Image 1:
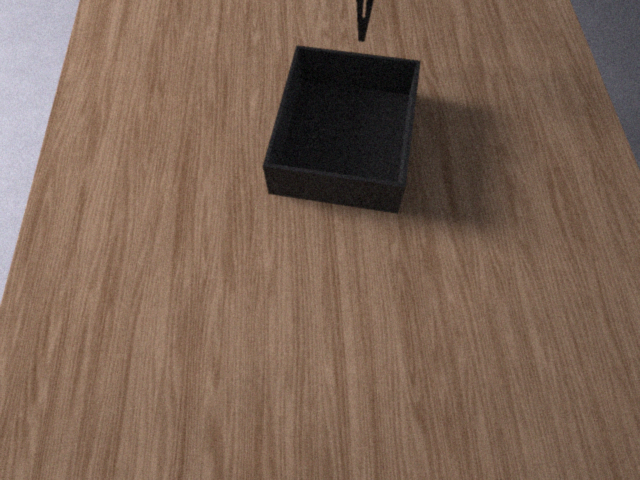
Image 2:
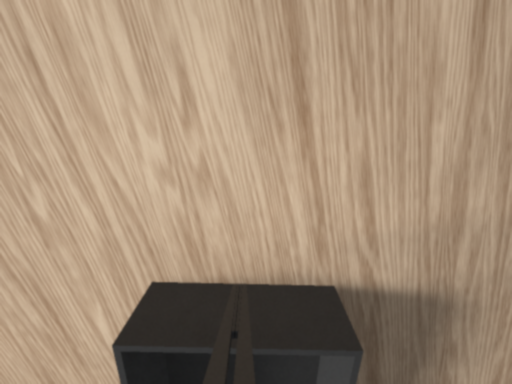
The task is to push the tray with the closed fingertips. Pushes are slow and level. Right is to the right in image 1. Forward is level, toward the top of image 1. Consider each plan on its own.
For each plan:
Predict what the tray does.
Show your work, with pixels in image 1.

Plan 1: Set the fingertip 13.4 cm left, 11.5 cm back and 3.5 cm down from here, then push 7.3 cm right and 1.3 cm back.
Center of mass: [345, 131]
Path: [238, 144] to [305, 154]
Looking along the push, its line passes 2.7 cm right of the center of mass.
Pushing on the right turns it counterclockwise.
Answer: It slides, and turns counterclockwise by about 10° (seen from above).

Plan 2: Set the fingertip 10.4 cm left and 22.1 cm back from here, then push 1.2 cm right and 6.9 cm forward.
Center of mass: [345, 131]
Path: [256, 215] to [273, 152]
Looking along the push, its line passes 6.3 cm left of the center of mass.
Pushing on the left turns it clockwise.
Answer: It slides, and turns clockwise by about 10° (seen from above).

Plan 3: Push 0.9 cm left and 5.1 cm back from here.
Center of mass: [345, 131]
Path: [361, 40] to [354, 74]
The line of the push goes through the center of mass.
That leaves almost no lever to turn it.
Answer: It slides along with almost no turn.

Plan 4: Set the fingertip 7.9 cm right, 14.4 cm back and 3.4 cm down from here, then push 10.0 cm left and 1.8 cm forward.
Center of mass: [345, 131]
Path: [440, 164] to [344, 151]
Looking along the push, its line passes 1.7 cm left of the center of mass.
Pushing on the left turns it clockwise.
Answer: It slides, and turns clockwise by about 15° (seen from above).

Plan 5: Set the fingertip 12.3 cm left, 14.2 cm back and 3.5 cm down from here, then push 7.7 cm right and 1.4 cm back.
Center of mass: [345, 131]
Path: [247, 165] to [320, 175]
Looking along the push, its line passes 5.1 cm right of the center of mass.
Pushing on the right turns it counterclockwise.
Answer: It slides, and turns counterclockwise by about 20° (seen from above).

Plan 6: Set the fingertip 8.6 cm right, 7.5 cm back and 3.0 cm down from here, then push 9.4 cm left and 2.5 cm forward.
Center of mass: [345, 131]
Path: [440, 110] to [354, 94]
Looking along the push, its line passes 5.9 cm right of the center of mass.
Pushing on the right turns it counterclockwise.
Answer: It slides, and turns counterclockwise by about 30° (seen from above).

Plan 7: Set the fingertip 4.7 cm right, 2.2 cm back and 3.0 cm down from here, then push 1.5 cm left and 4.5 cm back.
Center of mass: [345, 131]
Path: [401, 75] to [390, 105]
Looking along the push, its line passes 3.7 cm left of the center of mass.
Pushing on the left turns it clockwise.
Answer: It slides, and turns clockwise by about 5° (seen from above).

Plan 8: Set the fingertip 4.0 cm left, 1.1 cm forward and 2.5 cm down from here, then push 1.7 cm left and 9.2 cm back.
Center of mass: [345, 131]
Path: [325, 51] to [310, 112]
Looking along the push, its line passes 4.1 cm right of the center of mass.
Pushing on the right turns it counterclockwise.
Answer: It slides, and turns counterclockwise by about 15° (seen from above).
